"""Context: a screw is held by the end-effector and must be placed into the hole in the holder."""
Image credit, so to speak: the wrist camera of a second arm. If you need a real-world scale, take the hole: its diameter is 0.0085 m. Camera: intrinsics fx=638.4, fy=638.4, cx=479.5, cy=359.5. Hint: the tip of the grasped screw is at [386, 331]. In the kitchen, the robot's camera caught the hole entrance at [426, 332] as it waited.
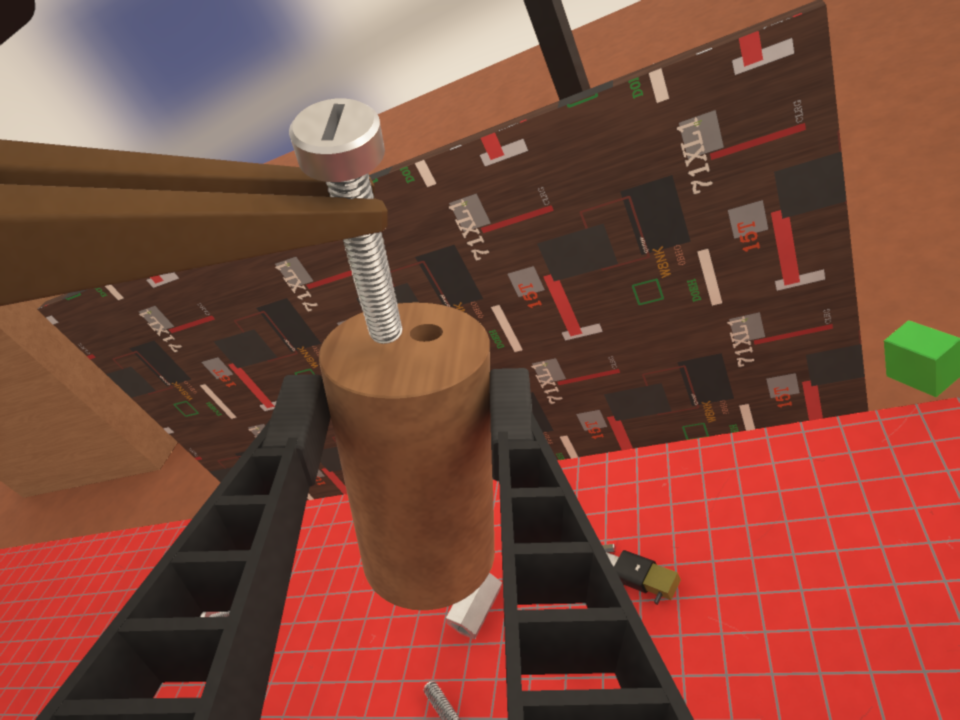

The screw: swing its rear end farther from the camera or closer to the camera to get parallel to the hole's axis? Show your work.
If it were straight, the screw would be seen about 58° from end-on
It's seen about 40° from end-on
Its rear end leans 58 - 40 = 18° closer to the camera, so its leading end points farther from the camera
Final answer: Farther

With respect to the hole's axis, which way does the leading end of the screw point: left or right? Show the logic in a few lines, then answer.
Leading end at [386, 331]
50 mm back along its center line: [341, 153]
If it were straight, that would be at [356, 113]
The difference has a component of 16.2 px left
At about 5.5 px/mm, that's 16.2 / 5.5 = 2.9 mm
Its rear end leans asin(2.9 / 50) = 3° that way, so its leading end points right
Final answer: Right

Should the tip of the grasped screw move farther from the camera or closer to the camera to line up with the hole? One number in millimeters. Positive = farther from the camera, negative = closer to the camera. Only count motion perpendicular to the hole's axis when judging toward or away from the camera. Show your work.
Leading end at [386, 331], hole at [426, 332]
Gap along the axis ≈ 6.3 mm
Pushed straight in, it lands at [389, 353]
Its miss has a component of 16.8 px closer to the camera
Scale that way ≈ 2.18 px/mm
Offset = 16.8 / 2.18 = 7.7 mm
Final answer: 7.7
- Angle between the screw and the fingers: 78 degrees
